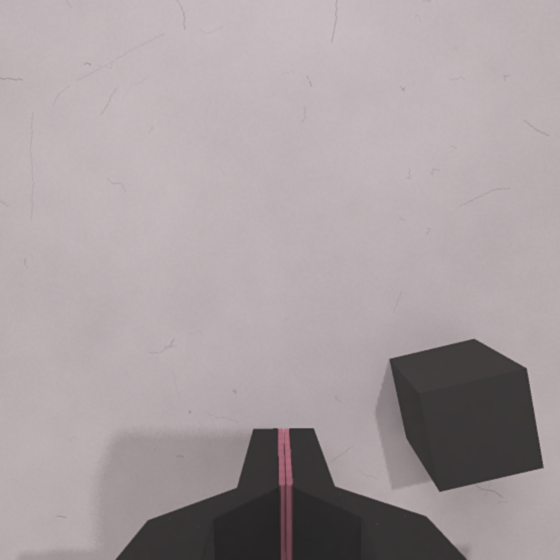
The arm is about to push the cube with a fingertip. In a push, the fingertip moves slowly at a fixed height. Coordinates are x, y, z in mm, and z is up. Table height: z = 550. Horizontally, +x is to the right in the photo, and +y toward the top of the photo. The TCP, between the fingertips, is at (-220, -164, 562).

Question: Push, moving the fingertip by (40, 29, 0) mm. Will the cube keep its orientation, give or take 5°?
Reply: No.

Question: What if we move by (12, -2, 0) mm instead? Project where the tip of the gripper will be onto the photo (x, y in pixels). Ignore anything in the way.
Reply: (329, 478)

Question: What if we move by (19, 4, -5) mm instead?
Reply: (354, 446)
